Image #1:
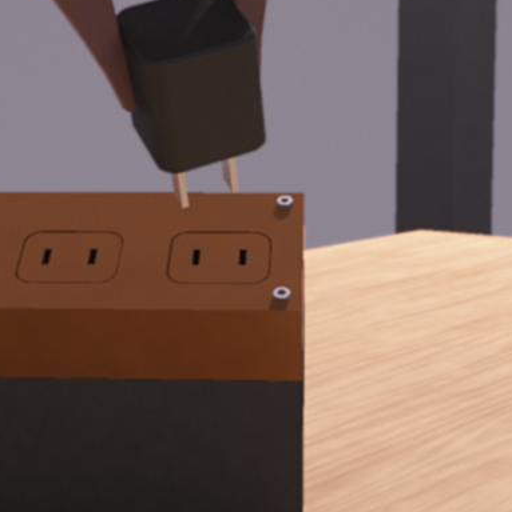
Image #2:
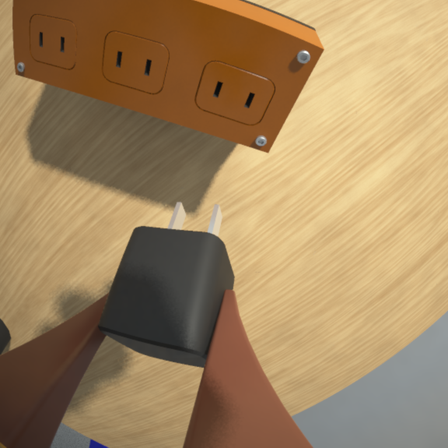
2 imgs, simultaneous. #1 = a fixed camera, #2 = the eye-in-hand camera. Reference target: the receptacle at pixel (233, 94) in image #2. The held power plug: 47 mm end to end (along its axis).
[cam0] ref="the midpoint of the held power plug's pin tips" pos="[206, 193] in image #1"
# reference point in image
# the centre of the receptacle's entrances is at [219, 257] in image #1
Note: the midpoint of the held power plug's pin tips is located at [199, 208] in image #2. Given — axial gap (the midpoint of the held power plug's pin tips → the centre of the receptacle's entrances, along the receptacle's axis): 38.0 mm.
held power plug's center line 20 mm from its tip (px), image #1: [197, 124]
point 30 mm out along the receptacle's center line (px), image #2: [221, 143]
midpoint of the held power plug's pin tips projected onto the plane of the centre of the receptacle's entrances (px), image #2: [217, 137]
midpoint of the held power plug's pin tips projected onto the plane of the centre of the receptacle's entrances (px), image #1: [213, 311]
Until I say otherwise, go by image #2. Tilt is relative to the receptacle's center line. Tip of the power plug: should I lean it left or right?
Left.
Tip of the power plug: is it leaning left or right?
Right.
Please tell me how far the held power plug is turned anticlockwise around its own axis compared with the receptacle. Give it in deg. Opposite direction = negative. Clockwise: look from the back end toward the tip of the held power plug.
24
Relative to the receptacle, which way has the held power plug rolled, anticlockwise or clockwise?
anticlockwise
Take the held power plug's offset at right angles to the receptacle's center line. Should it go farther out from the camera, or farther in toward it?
Farther in toward the camera, 21.8 mm.
